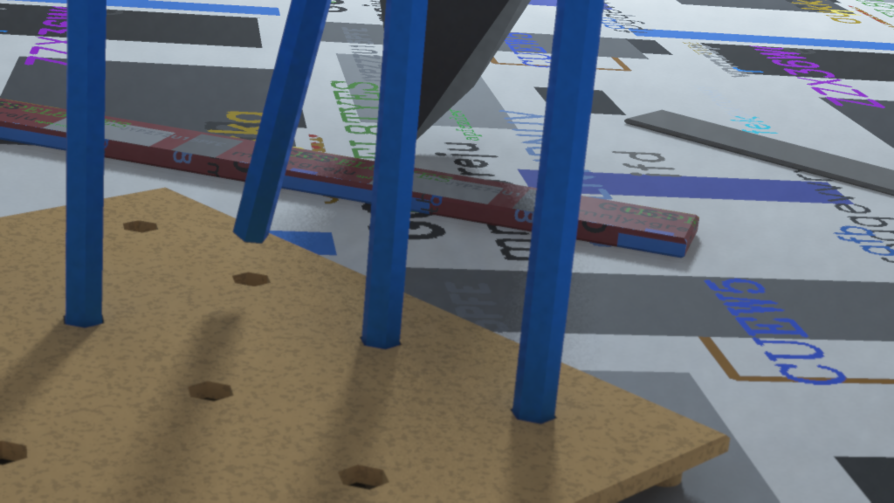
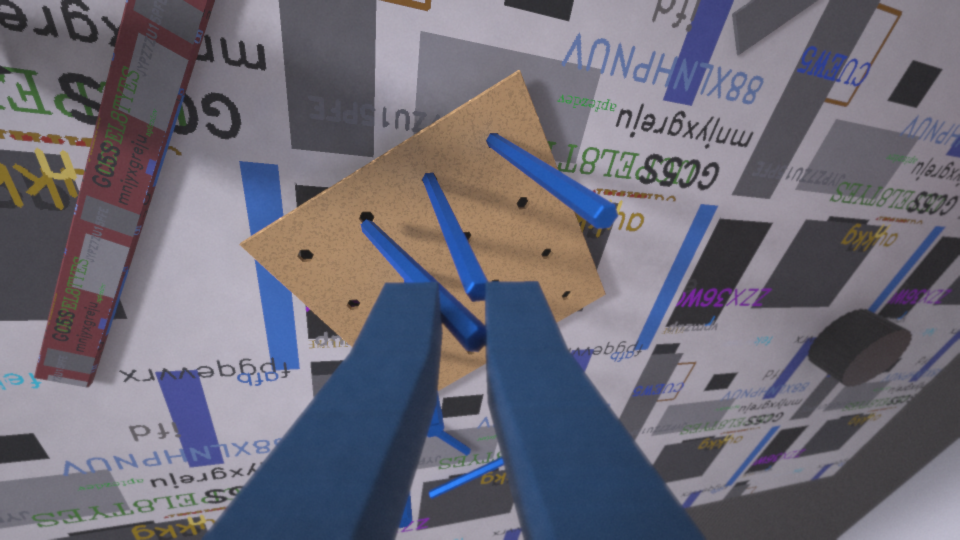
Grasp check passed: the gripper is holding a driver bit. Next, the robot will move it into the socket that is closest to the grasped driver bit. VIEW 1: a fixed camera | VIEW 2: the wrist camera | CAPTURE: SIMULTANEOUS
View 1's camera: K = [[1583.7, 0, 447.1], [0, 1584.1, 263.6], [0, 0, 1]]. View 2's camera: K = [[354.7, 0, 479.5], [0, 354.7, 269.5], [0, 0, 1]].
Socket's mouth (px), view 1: (251,279)
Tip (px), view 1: (250,235)
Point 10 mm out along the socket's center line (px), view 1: (254,214)
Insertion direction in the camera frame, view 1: [-0.09, 0.94, 0.33]
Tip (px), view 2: (367,226)
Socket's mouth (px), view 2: (367,218)
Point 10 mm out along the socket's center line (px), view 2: (366,228)
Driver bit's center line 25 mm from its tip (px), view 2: (386,245)
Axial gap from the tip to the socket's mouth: 7 mm
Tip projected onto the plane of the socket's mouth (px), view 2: (368,219)
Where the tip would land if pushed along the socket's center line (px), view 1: (248,280)

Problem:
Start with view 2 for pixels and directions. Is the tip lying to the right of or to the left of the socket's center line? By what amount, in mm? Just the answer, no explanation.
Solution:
0 mm

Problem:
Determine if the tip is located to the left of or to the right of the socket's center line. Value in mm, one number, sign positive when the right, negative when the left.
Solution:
0

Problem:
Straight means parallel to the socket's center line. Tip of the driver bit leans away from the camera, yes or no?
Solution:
Yes

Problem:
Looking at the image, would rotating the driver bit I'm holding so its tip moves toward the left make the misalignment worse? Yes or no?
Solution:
Yes

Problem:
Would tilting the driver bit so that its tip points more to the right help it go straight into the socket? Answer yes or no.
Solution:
yes

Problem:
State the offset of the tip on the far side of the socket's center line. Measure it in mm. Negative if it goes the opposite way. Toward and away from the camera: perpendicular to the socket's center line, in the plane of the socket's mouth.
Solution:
0
